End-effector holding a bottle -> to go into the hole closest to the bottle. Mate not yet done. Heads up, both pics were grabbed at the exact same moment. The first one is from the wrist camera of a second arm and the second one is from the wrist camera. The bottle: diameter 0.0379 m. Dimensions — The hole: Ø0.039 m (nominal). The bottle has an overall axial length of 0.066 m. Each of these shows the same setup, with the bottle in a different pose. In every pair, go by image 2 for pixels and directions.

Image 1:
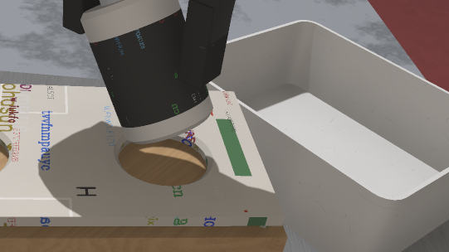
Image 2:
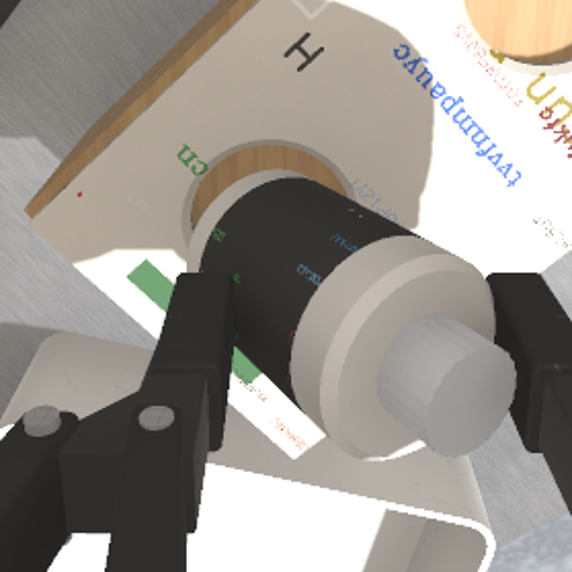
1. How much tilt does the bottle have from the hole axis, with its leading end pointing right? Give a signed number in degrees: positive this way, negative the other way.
-32

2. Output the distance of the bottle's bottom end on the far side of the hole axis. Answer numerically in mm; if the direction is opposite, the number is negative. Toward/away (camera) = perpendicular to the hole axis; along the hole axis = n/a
-1.0

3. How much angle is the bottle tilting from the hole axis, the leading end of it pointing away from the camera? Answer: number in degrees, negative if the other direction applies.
3

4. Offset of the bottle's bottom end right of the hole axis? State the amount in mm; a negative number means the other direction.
-2.1

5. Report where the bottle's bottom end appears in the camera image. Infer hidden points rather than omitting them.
(260, 249)

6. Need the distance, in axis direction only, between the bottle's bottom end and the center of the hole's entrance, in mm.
15.9 mm

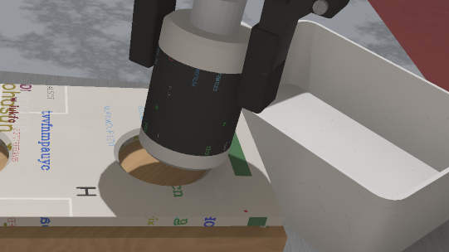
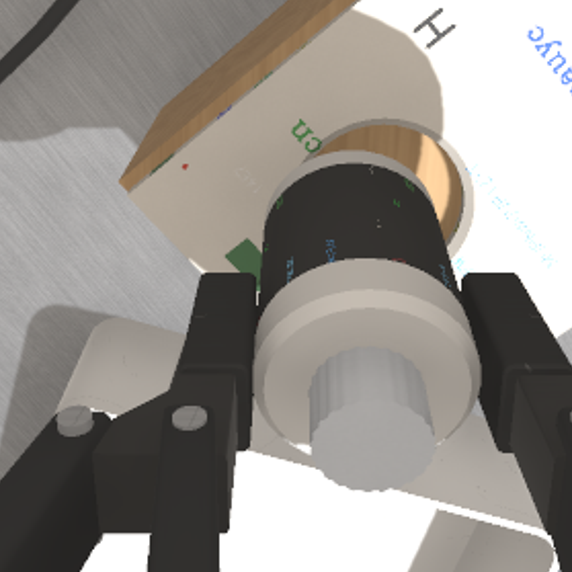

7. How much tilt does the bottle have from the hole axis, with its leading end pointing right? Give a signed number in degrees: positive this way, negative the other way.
3

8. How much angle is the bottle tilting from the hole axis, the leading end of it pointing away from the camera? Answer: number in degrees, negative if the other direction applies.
-8

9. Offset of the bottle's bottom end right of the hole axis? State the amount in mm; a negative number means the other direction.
-7.8

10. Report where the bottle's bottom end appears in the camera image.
(349, 222)

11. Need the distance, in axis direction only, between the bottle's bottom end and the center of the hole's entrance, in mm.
6.3 mm

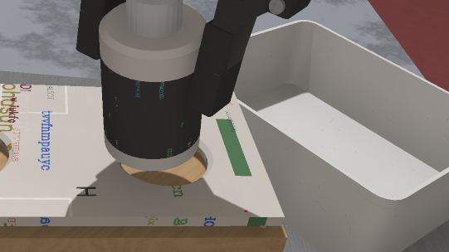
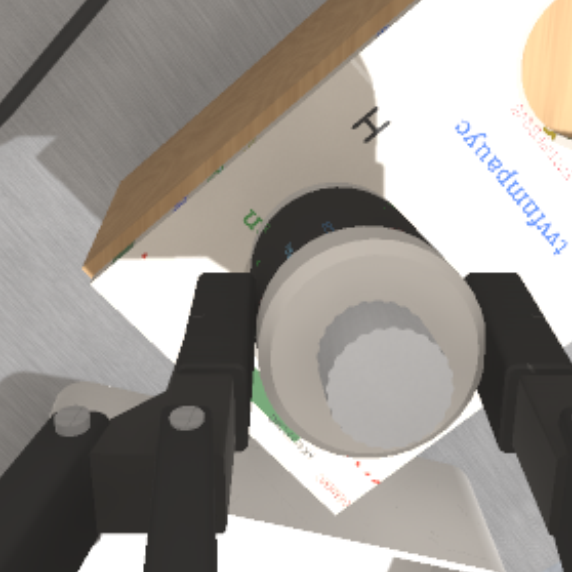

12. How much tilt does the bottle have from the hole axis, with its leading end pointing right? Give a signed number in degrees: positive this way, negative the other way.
-3

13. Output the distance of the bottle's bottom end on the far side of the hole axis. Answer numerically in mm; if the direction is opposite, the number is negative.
-12.8

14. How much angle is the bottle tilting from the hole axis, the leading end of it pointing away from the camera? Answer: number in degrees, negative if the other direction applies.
8

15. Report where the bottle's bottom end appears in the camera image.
(332, 262)

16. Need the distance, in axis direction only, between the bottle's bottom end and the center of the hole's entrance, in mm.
13.6 mm
